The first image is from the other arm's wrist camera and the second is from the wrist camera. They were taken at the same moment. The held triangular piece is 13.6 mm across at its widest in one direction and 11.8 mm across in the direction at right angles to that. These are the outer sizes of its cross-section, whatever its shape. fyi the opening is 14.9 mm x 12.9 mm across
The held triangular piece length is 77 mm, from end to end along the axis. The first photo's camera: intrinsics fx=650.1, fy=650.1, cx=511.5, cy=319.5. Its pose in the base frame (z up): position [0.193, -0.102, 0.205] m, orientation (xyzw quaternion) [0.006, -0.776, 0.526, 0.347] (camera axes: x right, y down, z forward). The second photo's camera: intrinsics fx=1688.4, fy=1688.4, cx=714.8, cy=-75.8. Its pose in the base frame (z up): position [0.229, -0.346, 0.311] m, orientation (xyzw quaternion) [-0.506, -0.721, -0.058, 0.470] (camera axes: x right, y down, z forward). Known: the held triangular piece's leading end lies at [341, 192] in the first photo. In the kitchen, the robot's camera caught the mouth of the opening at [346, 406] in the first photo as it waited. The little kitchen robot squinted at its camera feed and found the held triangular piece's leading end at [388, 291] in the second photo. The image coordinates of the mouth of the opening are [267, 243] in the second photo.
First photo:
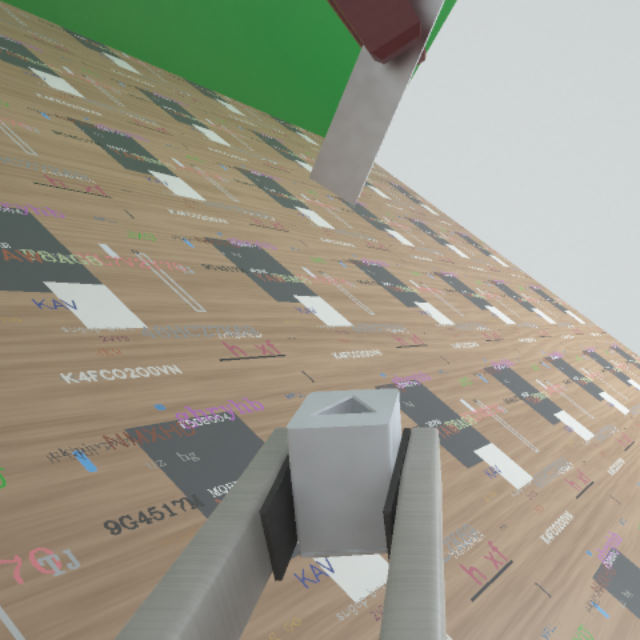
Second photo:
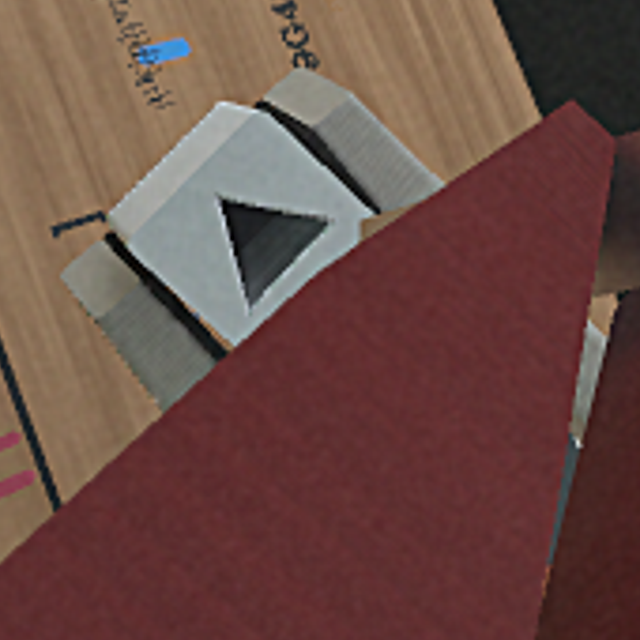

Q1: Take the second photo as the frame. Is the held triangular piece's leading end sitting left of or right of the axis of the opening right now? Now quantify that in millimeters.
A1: 3 mm right
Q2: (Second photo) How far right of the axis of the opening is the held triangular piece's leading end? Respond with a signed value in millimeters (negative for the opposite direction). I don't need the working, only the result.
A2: 3
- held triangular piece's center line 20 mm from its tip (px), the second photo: [515, 256]
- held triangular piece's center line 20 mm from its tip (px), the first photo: [375, 112]
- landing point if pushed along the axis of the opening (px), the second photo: [293, 235]
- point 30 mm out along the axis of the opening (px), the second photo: [311, 272]
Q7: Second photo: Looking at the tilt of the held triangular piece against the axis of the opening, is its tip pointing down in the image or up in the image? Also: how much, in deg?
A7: 15° down
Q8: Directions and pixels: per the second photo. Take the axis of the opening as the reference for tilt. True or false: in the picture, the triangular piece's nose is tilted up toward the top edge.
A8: False
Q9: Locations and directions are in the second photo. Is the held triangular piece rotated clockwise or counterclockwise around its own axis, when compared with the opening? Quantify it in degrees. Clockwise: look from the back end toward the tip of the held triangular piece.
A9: 25° clockwise
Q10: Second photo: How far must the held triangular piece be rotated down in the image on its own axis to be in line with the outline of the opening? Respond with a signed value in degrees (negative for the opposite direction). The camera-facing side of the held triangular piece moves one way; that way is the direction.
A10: 25
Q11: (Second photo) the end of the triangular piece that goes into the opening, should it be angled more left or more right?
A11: right
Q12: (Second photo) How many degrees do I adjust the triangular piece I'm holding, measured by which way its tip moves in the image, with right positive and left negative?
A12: 24°
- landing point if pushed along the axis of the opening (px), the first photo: [357, 408]
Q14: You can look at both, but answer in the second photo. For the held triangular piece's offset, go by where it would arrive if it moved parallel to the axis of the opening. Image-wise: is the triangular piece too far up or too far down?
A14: Too far up
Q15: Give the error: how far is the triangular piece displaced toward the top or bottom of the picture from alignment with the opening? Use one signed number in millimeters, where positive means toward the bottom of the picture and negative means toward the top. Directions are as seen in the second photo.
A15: -1 mm
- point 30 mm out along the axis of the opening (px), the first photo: [337, 290]
